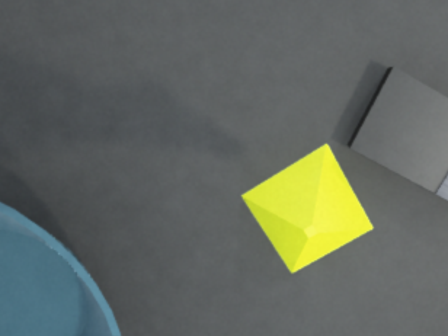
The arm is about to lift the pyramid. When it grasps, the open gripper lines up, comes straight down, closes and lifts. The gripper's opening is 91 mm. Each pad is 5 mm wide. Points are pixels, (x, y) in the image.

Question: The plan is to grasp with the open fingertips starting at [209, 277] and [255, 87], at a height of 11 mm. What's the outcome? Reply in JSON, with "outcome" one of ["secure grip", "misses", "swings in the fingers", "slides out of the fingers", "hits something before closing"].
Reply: {"outcome": "misses"}
